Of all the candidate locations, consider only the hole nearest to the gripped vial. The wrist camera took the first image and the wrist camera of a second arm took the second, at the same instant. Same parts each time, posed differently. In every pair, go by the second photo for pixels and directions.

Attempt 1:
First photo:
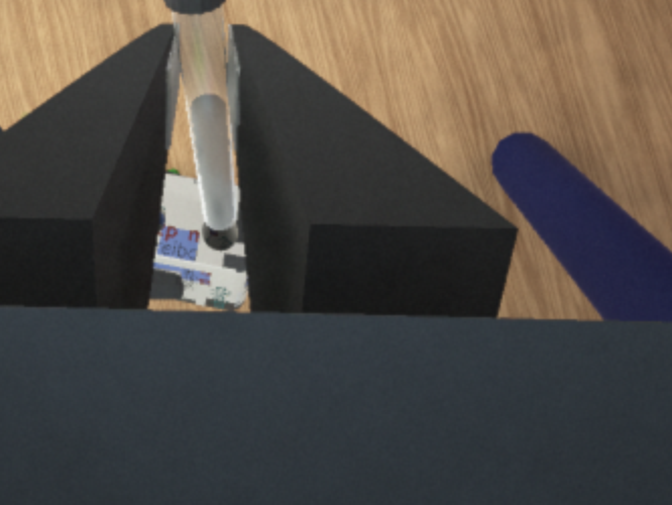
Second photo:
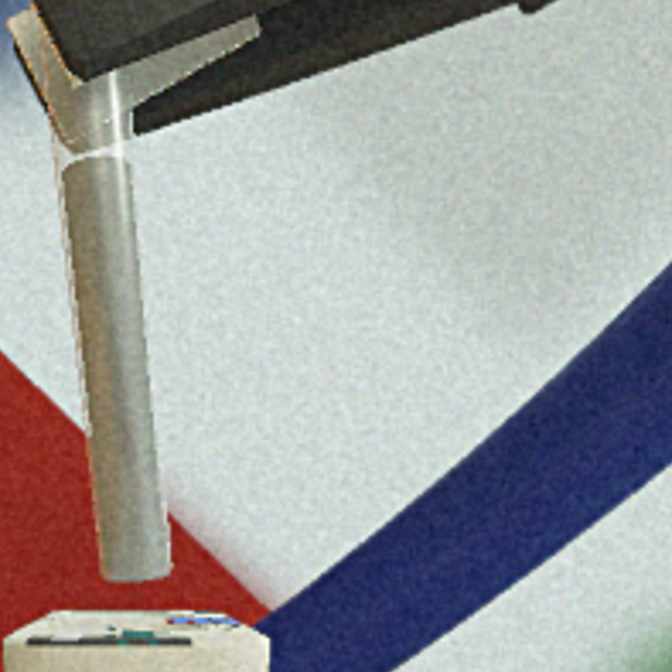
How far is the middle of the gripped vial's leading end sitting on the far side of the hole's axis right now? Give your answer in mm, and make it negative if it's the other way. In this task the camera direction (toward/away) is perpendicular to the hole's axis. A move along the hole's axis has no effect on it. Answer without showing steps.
-0.6
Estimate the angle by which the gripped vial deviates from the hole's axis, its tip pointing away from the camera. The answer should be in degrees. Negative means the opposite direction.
6
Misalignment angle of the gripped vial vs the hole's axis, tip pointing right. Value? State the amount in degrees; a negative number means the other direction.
6
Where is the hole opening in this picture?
x=155, y=614
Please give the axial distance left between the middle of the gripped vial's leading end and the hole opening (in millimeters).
6.1 mm

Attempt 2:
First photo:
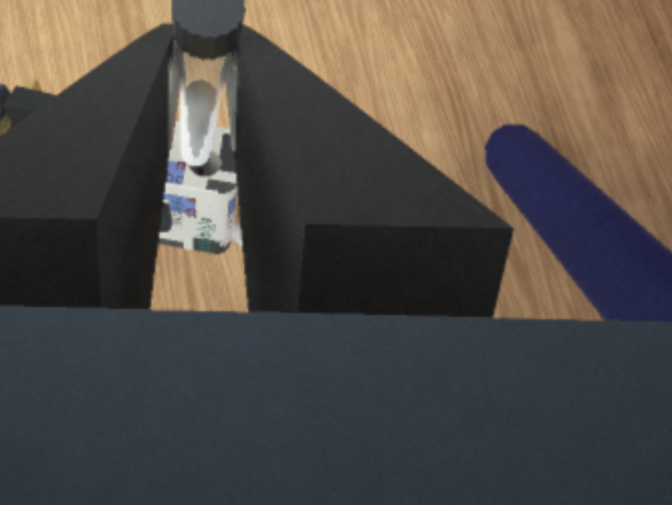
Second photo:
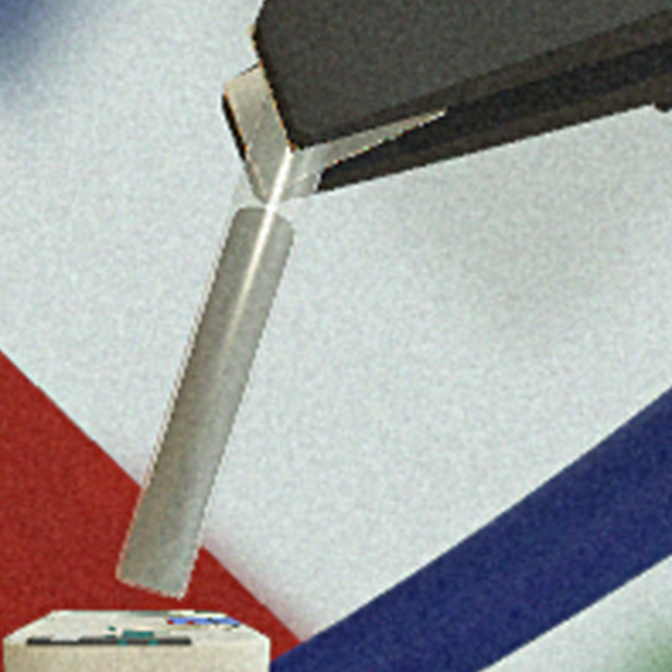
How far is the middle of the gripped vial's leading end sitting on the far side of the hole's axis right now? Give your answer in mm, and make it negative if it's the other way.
-3.7
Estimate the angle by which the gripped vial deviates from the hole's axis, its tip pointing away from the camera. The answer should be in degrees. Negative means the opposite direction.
-5
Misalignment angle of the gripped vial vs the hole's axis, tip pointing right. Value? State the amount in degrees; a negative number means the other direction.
-18
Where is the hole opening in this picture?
x=155, y=614
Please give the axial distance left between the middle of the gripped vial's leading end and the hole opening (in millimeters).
4.3 mm

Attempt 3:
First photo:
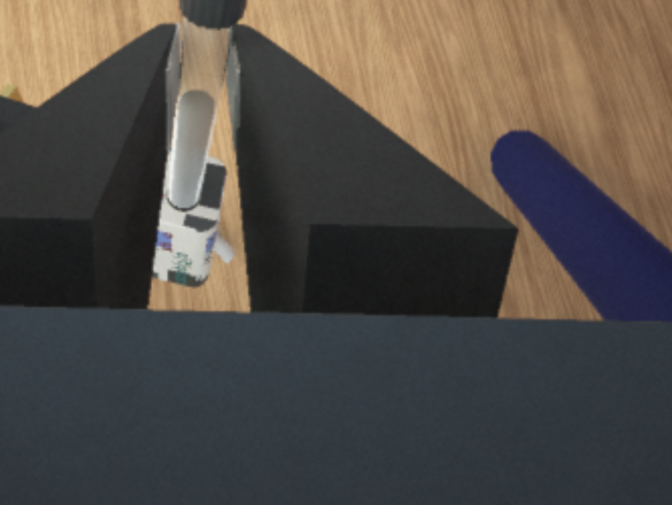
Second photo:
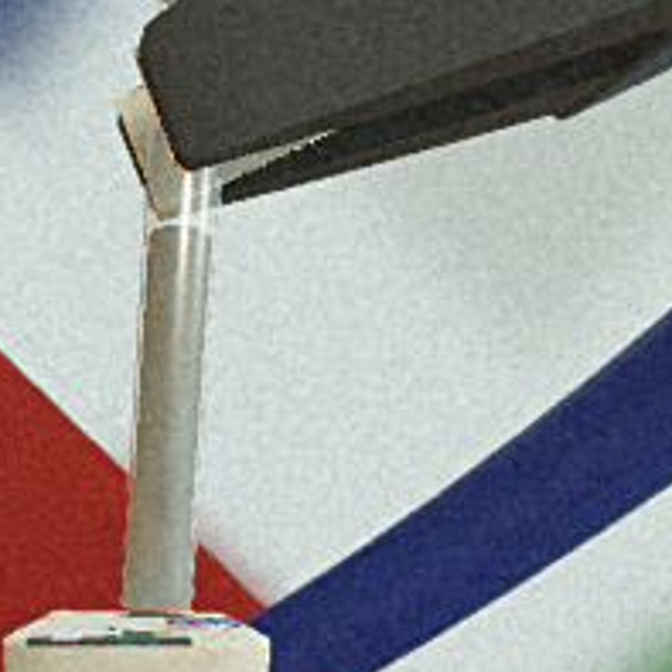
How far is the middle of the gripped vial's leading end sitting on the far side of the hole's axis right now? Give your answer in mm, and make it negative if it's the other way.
0.0
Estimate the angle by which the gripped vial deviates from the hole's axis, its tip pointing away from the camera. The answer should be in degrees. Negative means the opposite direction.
-3
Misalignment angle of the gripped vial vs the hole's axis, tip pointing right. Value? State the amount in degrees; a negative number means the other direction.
-3
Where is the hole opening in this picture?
x=155, y=614
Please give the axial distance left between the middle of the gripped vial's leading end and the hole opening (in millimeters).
0.6 mm

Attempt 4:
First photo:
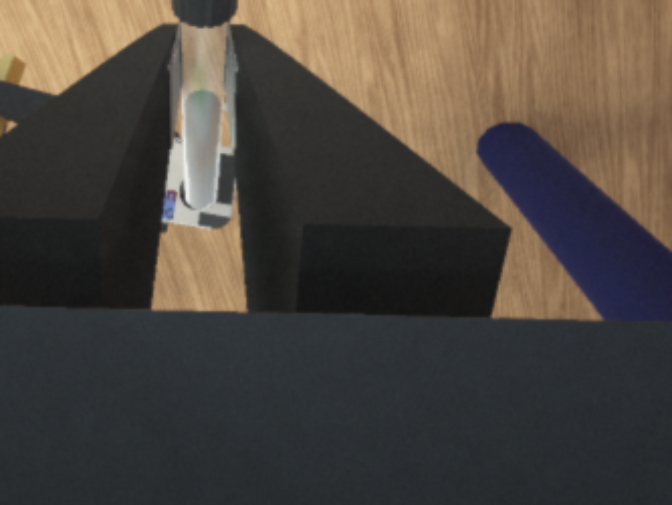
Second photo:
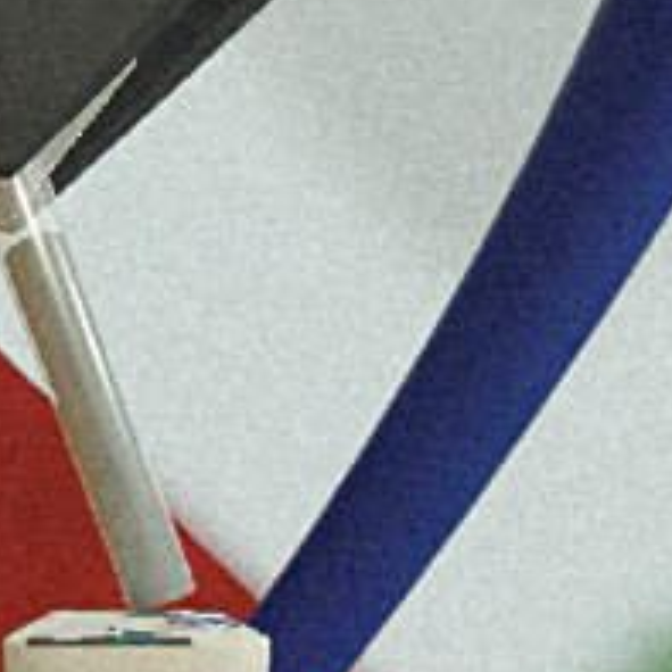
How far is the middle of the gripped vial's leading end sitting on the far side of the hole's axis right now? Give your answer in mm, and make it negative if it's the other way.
2.1
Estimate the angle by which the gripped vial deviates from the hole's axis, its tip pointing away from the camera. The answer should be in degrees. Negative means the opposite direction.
2
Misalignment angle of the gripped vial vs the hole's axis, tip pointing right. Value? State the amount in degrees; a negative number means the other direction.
21
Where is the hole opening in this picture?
x=155, y=614
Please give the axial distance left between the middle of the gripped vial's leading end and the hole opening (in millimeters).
2.0 mm

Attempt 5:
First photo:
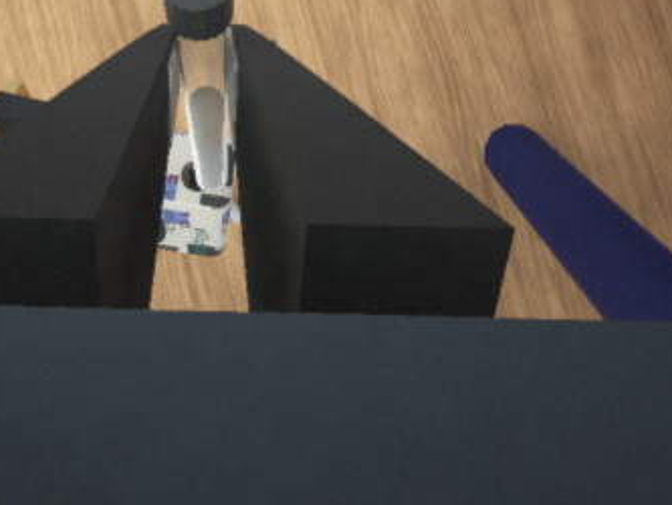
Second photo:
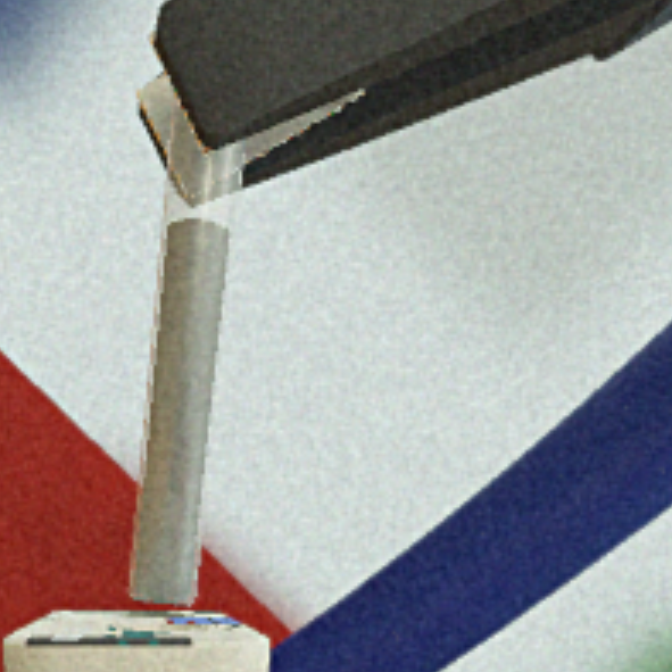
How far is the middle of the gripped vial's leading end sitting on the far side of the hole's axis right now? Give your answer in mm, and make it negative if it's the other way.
5.6
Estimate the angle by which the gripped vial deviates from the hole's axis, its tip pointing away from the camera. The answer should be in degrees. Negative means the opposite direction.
2
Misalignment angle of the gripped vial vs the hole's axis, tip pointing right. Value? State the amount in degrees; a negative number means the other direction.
-5
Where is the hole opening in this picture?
x=155, y=614
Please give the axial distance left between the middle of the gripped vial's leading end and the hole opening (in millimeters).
2.0 mm

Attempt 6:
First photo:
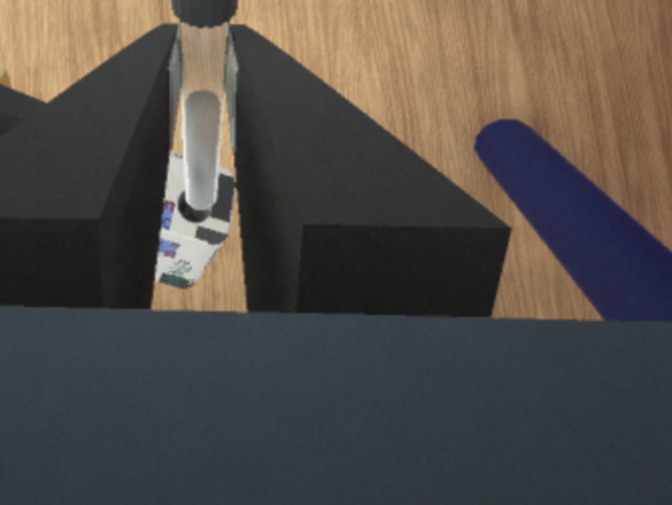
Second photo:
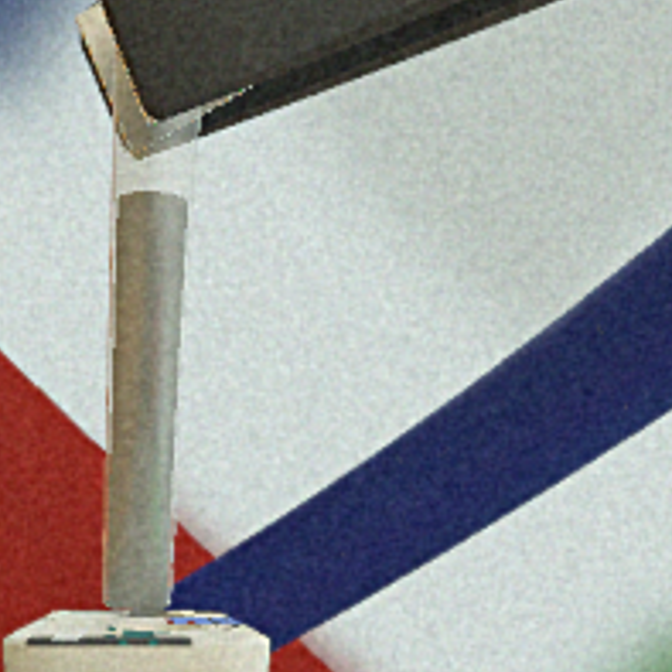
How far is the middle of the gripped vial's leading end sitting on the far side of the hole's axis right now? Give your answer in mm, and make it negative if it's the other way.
1.4
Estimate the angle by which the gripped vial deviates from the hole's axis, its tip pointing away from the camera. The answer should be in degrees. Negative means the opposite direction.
11
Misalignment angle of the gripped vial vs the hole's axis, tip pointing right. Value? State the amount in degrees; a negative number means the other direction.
-2
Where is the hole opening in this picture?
x=155, y=614
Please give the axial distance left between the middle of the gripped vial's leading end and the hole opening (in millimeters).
1.6 mm
